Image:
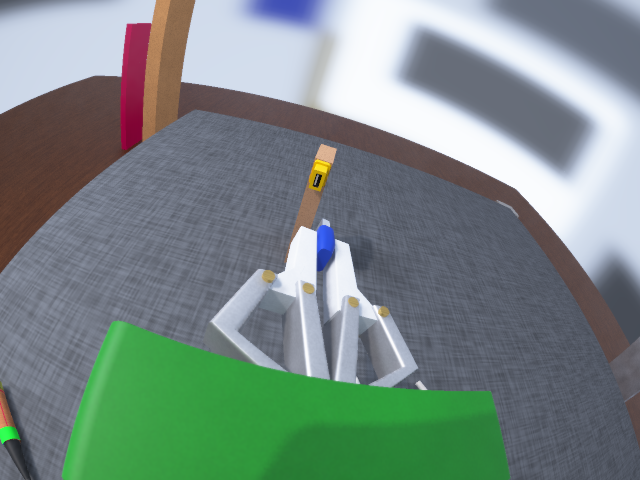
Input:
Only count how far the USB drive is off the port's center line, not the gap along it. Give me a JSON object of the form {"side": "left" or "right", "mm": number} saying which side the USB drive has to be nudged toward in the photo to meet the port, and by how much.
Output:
{"side": "left", "mm": 11.0}
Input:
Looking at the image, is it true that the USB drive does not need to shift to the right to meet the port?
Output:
Yes
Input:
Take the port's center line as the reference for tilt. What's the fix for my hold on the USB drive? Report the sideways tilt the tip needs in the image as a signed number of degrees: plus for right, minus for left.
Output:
5.1°
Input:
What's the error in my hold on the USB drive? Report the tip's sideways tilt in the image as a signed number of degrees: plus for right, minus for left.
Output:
-5.1°
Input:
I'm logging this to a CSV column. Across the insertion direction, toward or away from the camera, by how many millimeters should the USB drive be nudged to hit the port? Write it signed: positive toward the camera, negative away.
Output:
-15.4
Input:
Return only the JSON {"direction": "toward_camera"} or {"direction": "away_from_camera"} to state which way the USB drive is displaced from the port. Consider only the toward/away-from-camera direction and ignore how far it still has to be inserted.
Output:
{"direction": "toward_camera"}
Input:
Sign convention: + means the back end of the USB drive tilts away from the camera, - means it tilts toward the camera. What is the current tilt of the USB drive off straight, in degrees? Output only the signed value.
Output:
-11.1
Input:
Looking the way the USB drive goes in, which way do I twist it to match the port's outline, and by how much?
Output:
Counterclockwise, 10.4°
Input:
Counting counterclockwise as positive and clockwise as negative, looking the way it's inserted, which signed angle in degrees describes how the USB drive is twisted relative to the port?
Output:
-10.4°
